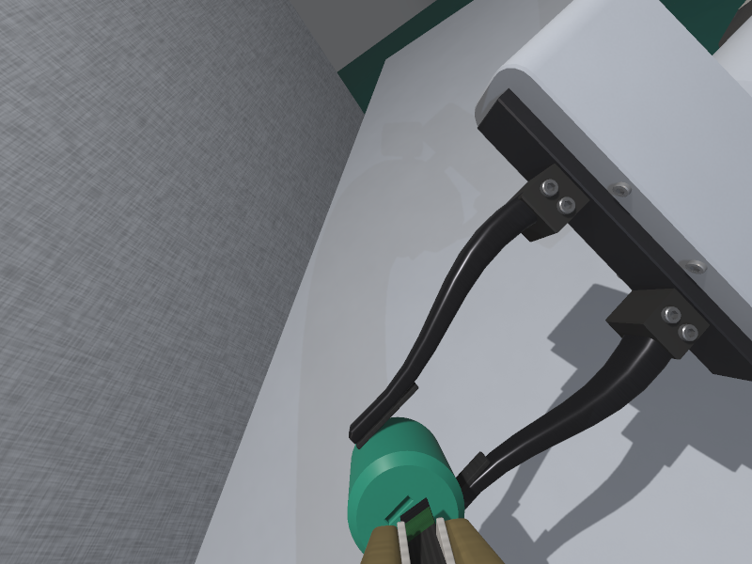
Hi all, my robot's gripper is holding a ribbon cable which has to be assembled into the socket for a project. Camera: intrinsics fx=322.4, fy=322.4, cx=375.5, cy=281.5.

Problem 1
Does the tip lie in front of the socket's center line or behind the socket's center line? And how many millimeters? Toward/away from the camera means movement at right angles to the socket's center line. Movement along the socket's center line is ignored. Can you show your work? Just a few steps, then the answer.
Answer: Tip at [413, 507], socket at [398, 510]
Gap along the axis ≈ 7.7 mm
Pushed straight in, it lands at [409, 488]
Its miss has a component of 19.2 px toward the viewer
Scale that way ≈ 3.9 px/mm
Offset = 19.2 / 3.9 = 4.9 mm
Final answer: 4.9 mm in front
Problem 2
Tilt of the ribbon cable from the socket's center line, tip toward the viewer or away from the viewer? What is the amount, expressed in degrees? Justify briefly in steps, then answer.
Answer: If it were straight, the ribbon cable would be seen about 34° from end-on
It's seen about 28° from end-on
Its tail end leans 34 - 28 = 6° toward the viewer, so its tip points away from the viewer
Final answer: 6° away
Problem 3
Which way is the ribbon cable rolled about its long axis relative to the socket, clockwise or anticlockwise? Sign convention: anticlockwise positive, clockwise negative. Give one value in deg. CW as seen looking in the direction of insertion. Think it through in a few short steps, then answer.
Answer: Across its tip, its midline runs from [400, 517] to [426, 498]
Matched to the socket, that would run from [402, 519] to [424, 495]
So it's rolled about 11° clockwise
Final answer: -11
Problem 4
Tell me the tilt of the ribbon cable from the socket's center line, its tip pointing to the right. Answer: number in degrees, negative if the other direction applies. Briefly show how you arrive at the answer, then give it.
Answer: Tip at [413, 507]
10 mm back along its center line: [420, 534]
If it were straight, that would be at [421, 539]
The difference has a component of 0.1 px to the left
At about 4.84 px/mm, that's 0.1 / 4.84 = 0.0 mm
Its tail end leans asin(0.0 / 10) = 0° that way
Final answer: 0
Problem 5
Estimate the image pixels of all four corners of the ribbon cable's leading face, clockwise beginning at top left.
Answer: [399, 516], [426, 497], [427, 499], [401, 518]
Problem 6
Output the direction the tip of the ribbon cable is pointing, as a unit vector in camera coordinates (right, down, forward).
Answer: [-0.02, 0.14, 0.99]
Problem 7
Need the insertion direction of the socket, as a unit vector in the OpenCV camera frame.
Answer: [-0.04, 0.04, 1.00]
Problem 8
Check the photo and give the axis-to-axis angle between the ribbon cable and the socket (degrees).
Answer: 6
